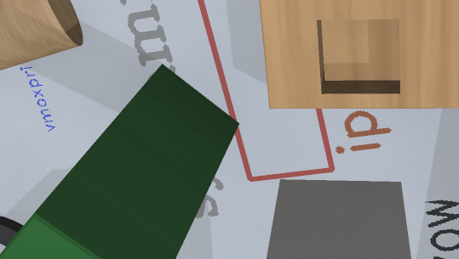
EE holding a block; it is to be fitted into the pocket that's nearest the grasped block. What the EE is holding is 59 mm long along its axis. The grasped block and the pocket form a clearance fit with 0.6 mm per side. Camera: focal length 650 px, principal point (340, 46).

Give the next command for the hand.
Swing the block's back end 4° left, pivoting on its tip. Roll it 4° counterclockwise, as seen from its back end. Shift the block 0.9 mm left and 5.5 mm towards the camera. Then slide it straight in.
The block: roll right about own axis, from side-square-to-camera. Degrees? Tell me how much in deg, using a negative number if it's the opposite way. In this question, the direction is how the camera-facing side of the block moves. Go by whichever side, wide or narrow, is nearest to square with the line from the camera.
0
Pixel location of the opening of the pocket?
(359, 57)
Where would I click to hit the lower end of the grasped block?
(339, 228)
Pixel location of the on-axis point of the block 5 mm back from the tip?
(339, 245)
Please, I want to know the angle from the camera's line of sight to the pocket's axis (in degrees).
23
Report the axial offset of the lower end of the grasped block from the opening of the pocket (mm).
73.7
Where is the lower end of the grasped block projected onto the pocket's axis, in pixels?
(338, 204)
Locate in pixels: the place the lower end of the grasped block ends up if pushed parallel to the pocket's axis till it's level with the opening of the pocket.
(360, 74)
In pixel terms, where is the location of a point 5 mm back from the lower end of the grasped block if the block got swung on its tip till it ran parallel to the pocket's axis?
(337, 245)
